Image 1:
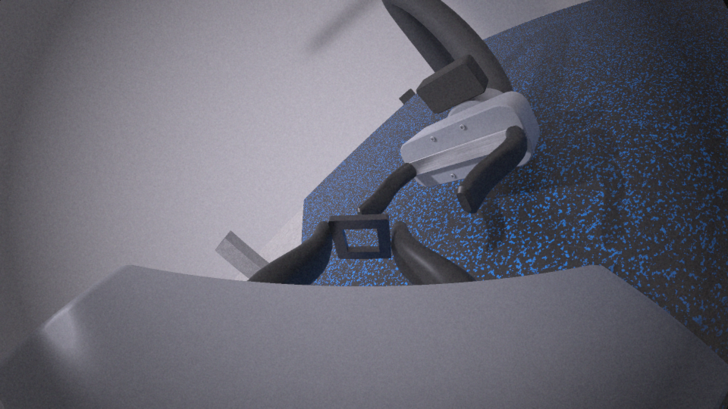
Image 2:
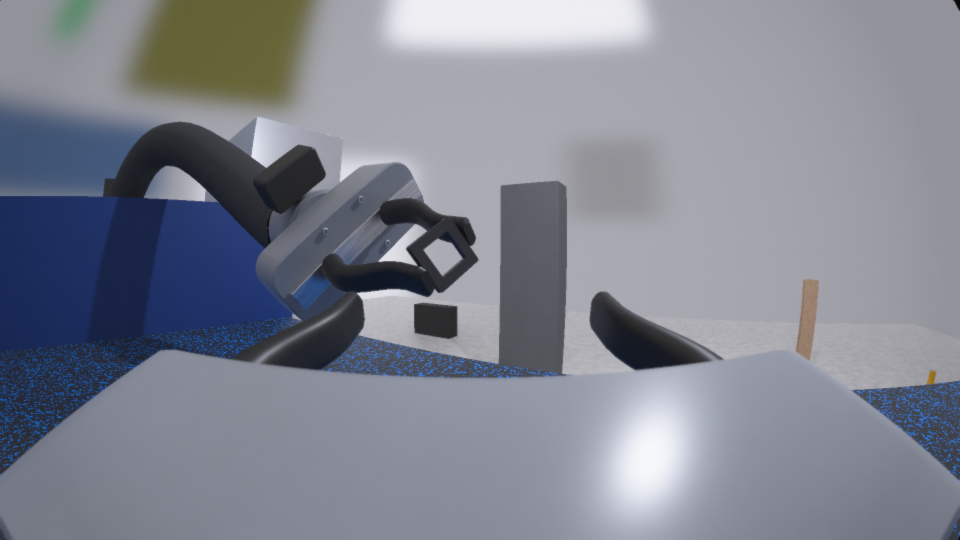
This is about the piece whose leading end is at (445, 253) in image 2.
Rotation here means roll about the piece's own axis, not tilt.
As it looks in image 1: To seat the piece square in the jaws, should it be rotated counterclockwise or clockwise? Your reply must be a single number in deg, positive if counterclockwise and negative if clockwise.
-7
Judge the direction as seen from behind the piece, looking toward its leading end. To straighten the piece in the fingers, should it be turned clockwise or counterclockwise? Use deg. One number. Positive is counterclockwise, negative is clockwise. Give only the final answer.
-7
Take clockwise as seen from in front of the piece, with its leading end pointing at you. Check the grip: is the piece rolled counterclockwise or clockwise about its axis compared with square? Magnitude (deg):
7° clockwise
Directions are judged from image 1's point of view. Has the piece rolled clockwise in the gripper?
no
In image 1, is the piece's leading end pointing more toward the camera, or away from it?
away
